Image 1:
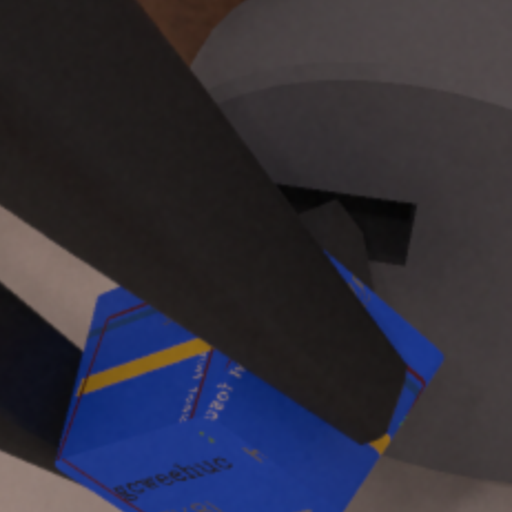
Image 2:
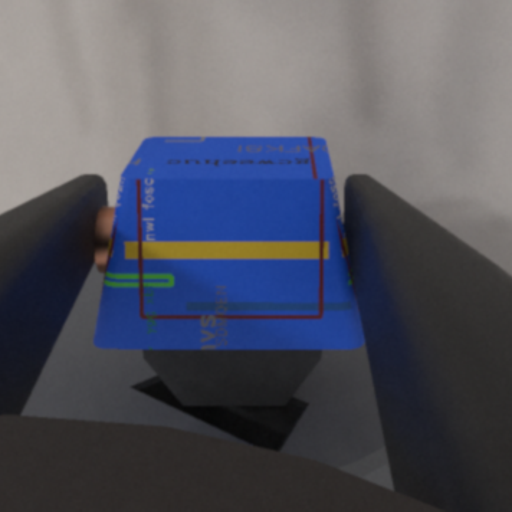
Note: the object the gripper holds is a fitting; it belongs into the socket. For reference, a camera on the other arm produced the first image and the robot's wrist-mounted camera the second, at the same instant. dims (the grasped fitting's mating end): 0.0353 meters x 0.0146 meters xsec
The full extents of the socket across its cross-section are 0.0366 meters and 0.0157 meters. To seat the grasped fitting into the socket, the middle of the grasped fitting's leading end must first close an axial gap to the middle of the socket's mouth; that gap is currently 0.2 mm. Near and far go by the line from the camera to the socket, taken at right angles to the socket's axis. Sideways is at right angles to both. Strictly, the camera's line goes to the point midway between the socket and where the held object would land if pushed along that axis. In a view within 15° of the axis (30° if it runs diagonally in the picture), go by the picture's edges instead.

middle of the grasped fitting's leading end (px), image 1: (313, 230)
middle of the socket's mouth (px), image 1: (314, 221)
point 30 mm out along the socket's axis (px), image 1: (251, 361)
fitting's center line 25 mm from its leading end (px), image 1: (261, 345)
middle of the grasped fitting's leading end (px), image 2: (235, 393)
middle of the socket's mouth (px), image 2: (225, 398)
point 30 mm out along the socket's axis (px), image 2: (222, 267)
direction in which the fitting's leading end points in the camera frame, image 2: [0.00, 0.96, 0.29]
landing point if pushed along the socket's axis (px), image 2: (235, 394)
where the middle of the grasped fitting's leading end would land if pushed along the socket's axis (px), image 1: (313, 230)
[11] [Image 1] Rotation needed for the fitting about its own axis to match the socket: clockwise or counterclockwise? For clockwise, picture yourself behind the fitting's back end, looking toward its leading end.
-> clockwise
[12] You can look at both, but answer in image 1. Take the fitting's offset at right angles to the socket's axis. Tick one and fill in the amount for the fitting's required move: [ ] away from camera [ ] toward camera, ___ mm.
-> Toward camera, 2.5 mm
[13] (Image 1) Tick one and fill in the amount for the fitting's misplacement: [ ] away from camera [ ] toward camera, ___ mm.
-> Away from camera, 2.5 mm
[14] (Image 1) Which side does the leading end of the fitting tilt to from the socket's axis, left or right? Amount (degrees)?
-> 0 degrees
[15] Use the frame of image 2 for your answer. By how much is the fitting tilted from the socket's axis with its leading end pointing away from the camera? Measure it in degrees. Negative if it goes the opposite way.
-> 0
